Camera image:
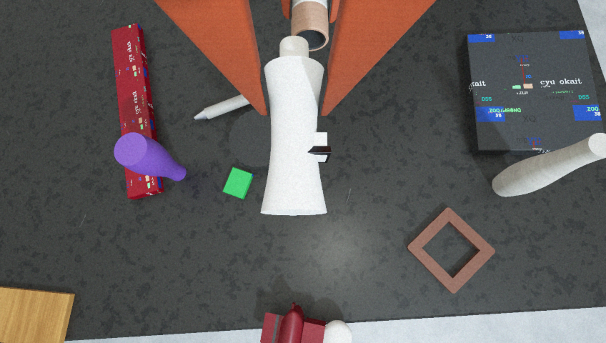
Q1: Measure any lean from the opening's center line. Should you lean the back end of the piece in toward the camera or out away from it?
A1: toward
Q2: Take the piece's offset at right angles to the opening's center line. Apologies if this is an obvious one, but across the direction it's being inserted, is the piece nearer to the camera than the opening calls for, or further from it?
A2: nearer
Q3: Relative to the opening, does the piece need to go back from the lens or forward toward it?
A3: Back from the lens, 12.8 mm.
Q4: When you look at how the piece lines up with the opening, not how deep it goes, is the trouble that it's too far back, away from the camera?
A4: No
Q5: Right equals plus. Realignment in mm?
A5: 7.4 mm
